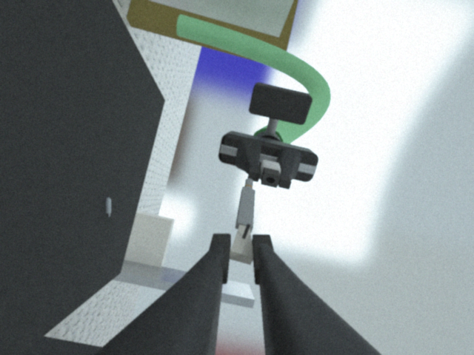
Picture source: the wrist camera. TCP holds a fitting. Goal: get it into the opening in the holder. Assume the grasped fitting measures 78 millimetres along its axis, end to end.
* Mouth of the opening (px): x=270, y=180
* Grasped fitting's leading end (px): x=249, y=180
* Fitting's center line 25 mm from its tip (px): x=247, y=198
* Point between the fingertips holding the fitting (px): x=241, y=240
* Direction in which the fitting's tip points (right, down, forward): [0.10, -0.48, 0.87]
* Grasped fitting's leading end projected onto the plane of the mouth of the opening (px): x=249, y=179
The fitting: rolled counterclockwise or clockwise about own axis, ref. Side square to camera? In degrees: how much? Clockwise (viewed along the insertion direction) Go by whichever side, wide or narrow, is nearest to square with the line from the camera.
Can't tell exactly from this view: somewhere between 22 degrees clockwise and 8 degrees counterclockwise. A closer look or another angle would help.
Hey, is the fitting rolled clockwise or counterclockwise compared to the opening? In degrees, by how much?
Unclear from this view: probably between 14 degrees clockwise and 16 degrees counterclockwise. I'd look again from closer, or from another side.
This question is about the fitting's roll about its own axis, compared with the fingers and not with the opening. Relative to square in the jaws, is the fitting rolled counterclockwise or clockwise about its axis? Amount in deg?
Can't tell exactly from this view: probably between 19 degrees clockwise and 11 degrees counterclockwise. I'd look again from closer, or from another side.
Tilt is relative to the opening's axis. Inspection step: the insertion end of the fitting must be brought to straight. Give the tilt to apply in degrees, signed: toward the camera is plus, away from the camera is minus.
-11°
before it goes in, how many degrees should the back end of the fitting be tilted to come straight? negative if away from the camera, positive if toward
+11°
